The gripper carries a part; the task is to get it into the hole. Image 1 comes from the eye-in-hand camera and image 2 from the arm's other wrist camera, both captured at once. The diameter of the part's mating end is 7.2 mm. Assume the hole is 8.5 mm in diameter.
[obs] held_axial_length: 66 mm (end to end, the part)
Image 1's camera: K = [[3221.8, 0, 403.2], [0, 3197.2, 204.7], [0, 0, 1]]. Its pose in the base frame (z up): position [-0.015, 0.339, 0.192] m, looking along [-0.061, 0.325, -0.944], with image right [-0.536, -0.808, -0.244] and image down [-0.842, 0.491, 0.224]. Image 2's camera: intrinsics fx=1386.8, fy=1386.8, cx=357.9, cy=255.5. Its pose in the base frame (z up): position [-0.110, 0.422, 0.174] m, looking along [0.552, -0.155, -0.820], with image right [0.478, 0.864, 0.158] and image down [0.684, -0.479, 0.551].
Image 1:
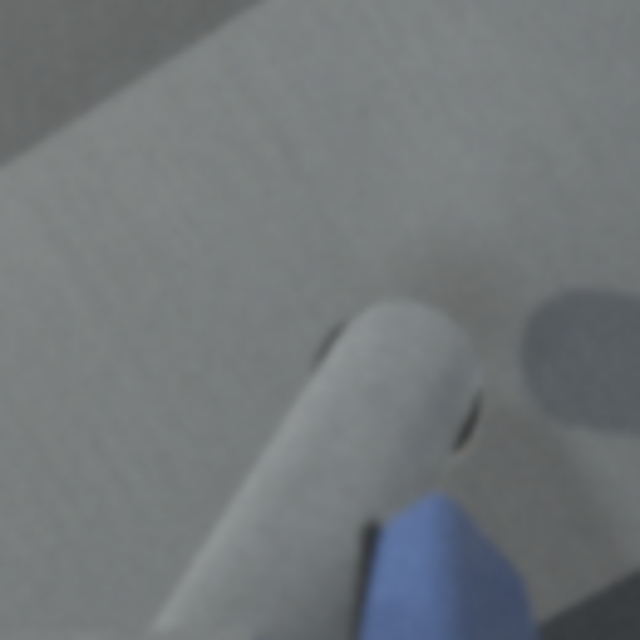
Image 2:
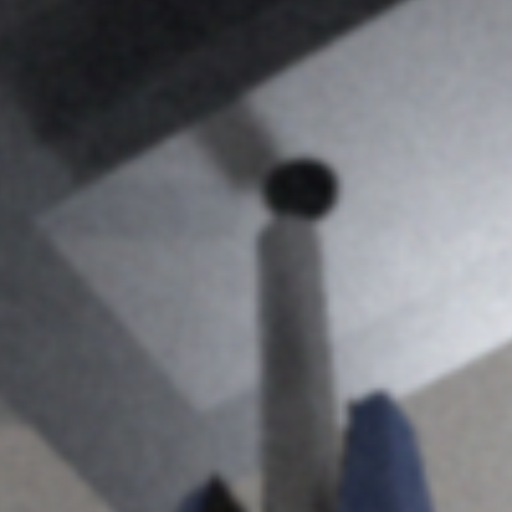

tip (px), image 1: [404, 373]
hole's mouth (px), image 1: [396, 394]
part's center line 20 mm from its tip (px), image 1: [329, 511]
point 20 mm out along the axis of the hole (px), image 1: [284, 521]
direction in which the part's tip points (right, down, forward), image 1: [0.16, -0.24, 0.96]
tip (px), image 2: [288, 244]
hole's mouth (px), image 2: [300, 192]
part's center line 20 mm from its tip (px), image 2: [295, 355]
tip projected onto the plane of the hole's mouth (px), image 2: [282, 215]
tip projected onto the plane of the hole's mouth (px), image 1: [434, 340]
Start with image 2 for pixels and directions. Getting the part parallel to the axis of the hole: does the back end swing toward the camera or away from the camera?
away
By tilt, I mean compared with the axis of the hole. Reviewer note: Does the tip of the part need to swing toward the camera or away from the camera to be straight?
The tip needs to swing 2° toward the camera.
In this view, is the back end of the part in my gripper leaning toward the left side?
Yes
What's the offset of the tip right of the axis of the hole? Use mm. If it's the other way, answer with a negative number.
-3
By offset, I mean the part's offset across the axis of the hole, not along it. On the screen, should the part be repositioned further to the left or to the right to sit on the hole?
It should be repositioned further to the right.
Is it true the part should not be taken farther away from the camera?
Yes
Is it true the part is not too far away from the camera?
No
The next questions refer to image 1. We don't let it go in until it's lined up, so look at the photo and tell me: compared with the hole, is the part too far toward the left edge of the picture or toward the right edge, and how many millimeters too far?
Toward the right edge, 2 mm
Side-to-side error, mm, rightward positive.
2 mm
